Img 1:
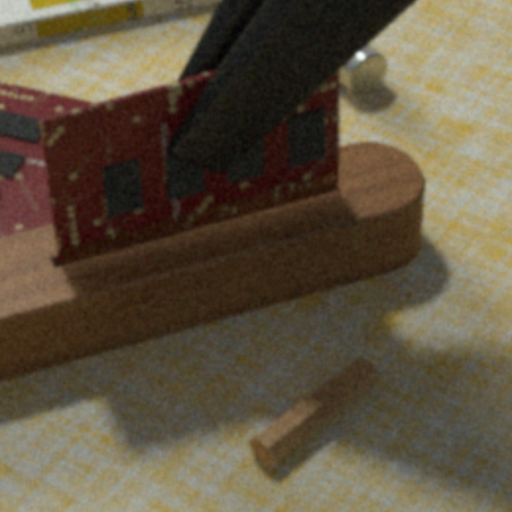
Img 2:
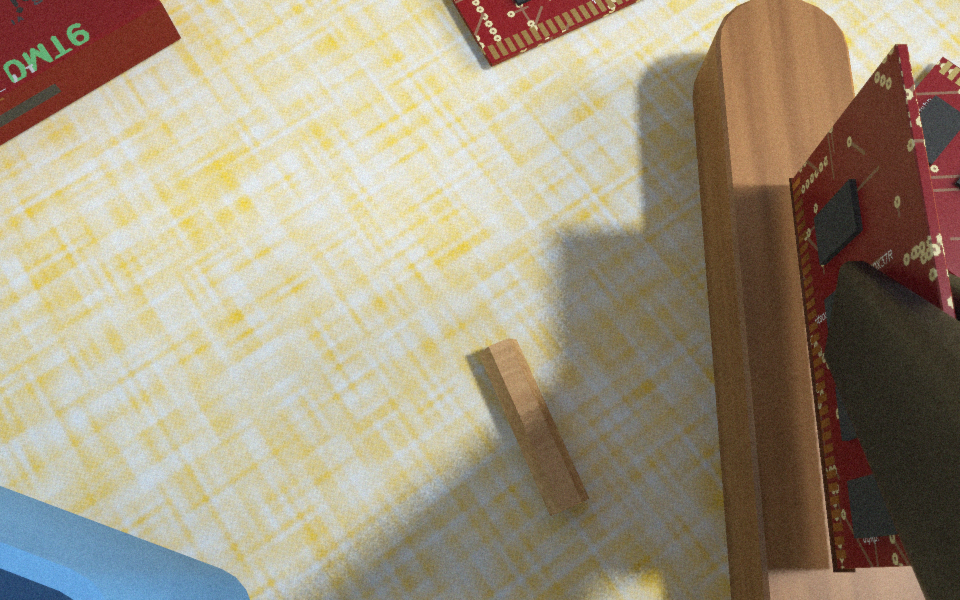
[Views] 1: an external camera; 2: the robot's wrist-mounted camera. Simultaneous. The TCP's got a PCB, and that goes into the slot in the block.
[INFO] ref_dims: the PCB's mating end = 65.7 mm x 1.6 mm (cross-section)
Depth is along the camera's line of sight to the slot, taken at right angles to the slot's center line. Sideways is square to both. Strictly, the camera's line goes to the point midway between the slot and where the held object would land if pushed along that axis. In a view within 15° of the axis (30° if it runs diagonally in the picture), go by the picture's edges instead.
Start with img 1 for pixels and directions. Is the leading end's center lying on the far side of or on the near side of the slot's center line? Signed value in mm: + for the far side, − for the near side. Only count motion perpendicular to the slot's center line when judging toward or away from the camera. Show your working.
Img 1: leading end at (199, 220), slot at (196, 223)
Img 2: leading end at (817, 360), slot at (819, 361)
Let g be the gap along the axis, d the offset away from img 1's camera, and s the offset to the right in img 1
s ≈ 0.7 mm
In img 1 it looks 0.7 mm out along the axis: 0.73 g + 0.69 d = 0.7
In img 2 it looks -0.3 mm across the axis (down is positive): 0.75 d + 0.66 s = -0.3
Solving: g = 1.9 mm, d = -1.0 mm
=> -1.0
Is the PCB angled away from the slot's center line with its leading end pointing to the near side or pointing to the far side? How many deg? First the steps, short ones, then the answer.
Leading end at (199, 220)
30 mm back along its center line: (193, 118)
If it were straight, that would be at (194, 116)
The difference has a component of 1.1 px to the near side
At about 3.05 px/mm, that's 1.1 / 3.05 = 0.4 mm
Its rear end leans asin(0.4 / 30) = 1° that way, so its leading end points to the far side
=> far side, 1°
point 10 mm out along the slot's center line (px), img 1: (195, 190)
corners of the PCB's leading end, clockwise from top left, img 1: (63, 256), (331, 180), (334, 184), (65, 260)
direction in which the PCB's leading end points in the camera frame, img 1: [0.10, 0.74, 0.66]
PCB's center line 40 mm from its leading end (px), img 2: (939, 278)
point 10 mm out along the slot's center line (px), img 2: (844, 346)
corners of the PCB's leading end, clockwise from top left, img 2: (791, 186), (800, 186), (846, 560), (836, 560)
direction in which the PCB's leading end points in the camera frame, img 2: [0.00, 0.32, 0.95]
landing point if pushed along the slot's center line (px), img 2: (812, 363)
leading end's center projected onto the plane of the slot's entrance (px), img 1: (200, 226)
